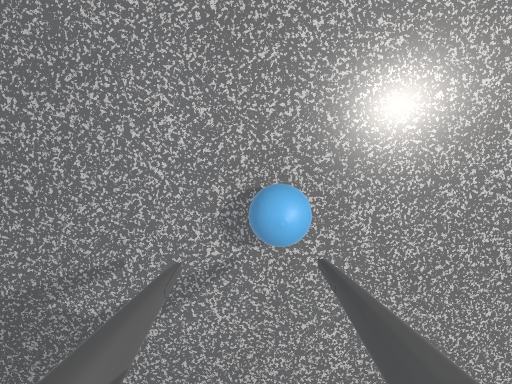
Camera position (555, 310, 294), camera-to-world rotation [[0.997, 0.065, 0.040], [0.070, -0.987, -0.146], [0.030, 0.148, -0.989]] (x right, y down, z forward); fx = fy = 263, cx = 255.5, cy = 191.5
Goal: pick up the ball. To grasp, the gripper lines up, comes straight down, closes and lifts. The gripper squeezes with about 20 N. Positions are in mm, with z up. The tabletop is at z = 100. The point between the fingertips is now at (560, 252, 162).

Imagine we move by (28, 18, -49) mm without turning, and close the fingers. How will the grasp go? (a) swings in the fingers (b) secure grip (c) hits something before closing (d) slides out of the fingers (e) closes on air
b

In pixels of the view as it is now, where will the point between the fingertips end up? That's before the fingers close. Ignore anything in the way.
(290, 214)

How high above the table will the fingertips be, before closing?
13 mm
